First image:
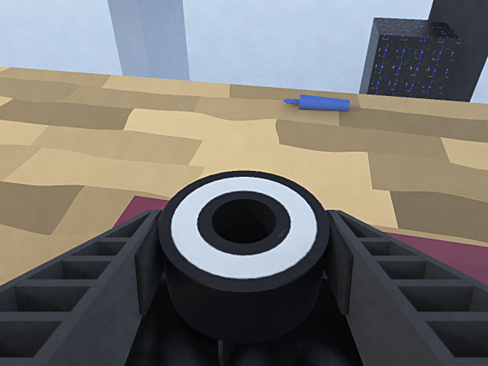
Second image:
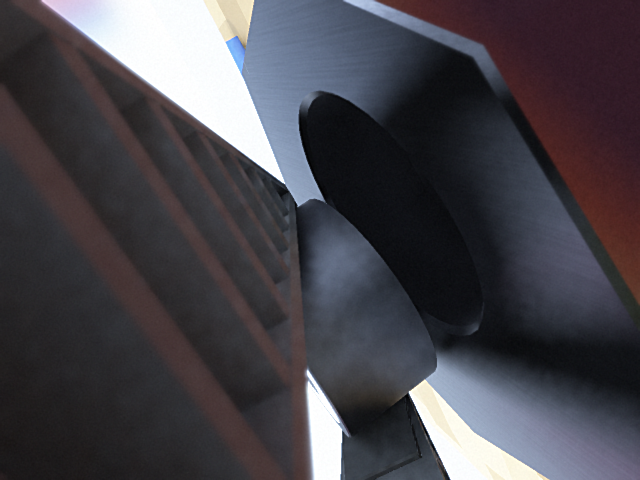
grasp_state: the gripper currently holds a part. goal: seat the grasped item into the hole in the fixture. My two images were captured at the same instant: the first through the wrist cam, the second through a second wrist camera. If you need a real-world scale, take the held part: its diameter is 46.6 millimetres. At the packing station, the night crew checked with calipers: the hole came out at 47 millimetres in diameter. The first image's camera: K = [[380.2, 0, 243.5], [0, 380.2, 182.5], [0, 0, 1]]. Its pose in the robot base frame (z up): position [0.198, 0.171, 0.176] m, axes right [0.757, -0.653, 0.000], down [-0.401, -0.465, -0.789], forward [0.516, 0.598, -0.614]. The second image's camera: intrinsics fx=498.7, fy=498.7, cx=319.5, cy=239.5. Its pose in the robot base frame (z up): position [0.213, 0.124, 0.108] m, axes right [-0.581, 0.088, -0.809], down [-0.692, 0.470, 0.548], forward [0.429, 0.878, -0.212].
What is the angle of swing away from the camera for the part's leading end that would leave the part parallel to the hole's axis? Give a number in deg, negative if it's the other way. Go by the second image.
0.0
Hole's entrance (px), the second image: (378, 219)
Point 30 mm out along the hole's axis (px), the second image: (234, 318)
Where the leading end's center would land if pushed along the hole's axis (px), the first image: (243, 277)
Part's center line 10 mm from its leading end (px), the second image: (329, 312)

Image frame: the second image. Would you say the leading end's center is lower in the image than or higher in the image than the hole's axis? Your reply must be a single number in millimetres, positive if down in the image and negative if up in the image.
9.2

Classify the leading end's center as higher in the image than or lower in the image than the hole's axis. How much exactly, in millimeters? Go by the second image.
9.2 mm lower
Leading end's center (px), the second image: (365, 286)
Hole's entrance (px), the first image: (310, 343)
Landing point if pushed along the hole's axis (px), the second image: (374, 280)
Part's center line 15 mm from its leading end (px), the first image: (243, 237)
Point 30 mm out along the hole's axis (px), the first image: (324, 270)
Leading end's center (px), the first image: (243, 272)
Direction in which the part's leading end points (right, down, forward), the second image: [0.81, -0.55, 0.21]
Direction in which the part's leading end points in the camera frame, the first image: [0.00, 0.79, 0.61]

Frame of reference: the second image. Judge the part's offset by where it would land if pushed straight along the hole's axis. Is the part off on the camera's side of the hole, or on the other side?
the other side

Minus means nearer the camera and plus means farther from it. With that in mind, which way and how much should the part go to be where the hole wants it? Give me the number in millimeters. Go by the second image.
-26.4 mm

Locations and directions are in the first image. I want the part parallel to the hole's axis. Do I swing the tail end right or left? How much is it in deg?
0.0°
